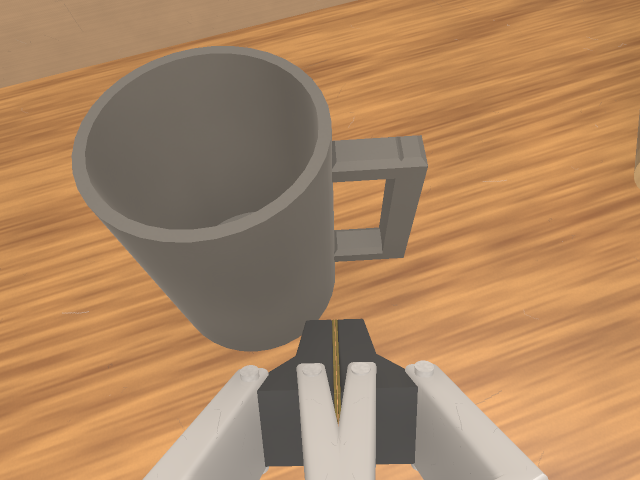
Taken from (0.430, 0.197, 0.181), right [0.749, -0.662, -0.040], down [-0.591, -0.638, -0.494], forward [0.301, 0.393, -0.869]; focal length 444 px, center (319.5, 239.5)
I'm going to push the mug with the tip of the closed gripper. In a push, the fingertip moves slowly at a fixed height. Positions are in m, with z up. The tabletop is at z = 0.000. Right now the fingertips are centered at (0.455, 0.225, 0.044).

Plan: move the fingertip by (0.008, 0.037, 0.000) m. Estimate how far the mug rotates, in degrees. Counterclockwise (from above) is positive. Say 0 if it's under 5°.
0
